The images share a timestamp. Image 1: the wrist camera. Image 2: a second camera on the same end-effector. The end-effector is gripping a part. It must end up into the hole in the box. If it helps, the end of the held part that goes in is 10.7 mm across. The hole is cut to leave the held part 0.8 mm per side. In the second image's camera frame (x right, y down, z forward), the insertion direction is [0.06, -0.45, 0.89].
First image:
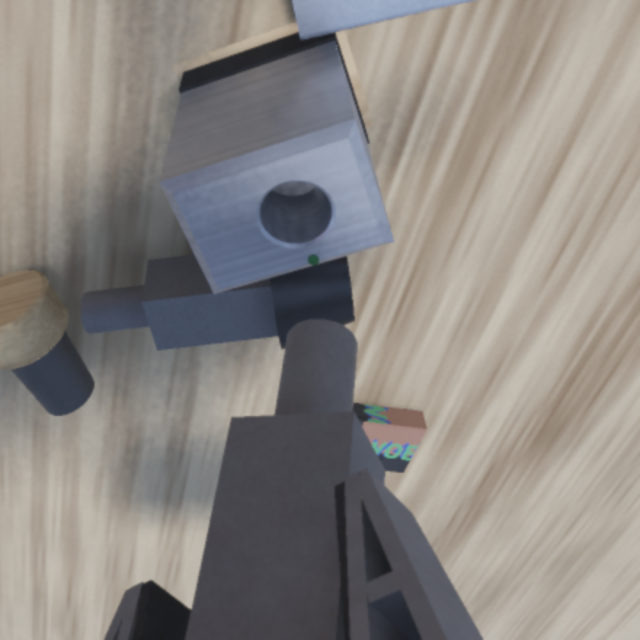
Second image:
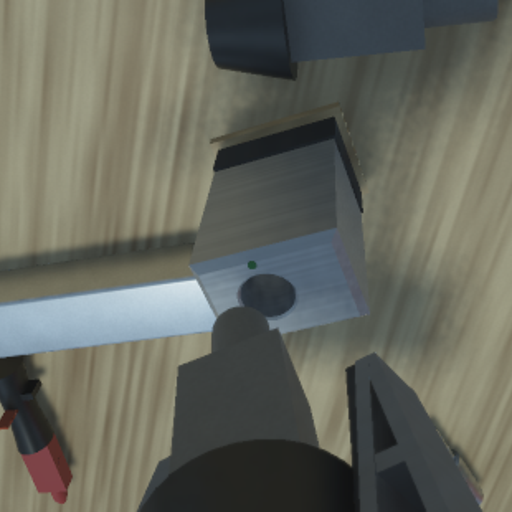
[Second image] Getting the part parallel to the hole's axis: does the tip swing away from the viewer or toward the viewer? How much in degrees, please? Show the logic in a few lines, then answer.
If it were straight, the part would be seen about 45° from end-on
It's seen about 30° from end-on
Its back end leans 45 - 30 = 15° toward the viewer, so its tip points away from the viewer
=> toward, 15°
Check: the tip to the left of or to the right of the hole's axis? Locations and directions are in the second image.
left
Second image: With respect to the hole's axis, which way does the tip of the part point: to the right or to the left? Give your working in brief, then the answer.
Tip at [240, 331]
30 mm back along its center line: [250, 442]
If it were straight, that would be at [218, 483]
The difference has a component of 26.7 px to the right
At about 6.97 px/mm, that's 26.7 / 6.97 = 3.8 mm
Its back end leans asin(3.8 / 30) = 7° that way, so its tip points to the left
=> left
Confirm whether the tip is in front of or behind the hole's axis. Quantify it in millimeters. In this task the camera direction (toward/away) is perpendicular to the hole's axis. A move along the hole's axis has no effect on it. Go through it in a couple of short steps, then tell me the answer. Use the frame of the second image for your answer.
The second image: tip at [240, 331], hole at [267, 297]
The first image: tip at [322, 339], hole at [296, 215]
Let g be the gap along the axis, d the offset away from the second image's camera, and s the offset to the right in the second image
s ≈ -4.5 mm
In the second image it looks 6.5 mm out along the axis: 0.67 g + 0.74 d + 0.02 s = 6.5
In the first image it looks 19.0 mm out along the axis: 0.53 g - 0.83 d - 0.17 s = 19.0
Solving: g = 20.0 mm, d = -9.2 mm
=> in front, 9.2 mm
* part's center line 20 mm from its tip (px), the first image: [307, 464]
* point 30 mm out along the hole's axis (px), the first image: [304, 333]
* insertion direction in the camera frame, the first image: [0.00, -0.51, 0.86]
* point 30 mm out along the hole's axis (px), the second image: [255, 414]
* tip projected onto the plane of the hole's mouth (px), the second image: [251, 261]
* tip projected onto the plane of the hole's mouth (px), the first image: [314, 262]
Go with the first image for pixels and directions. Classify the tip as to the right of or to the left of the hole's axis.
right
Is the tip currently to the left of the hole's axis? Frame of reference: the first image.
no
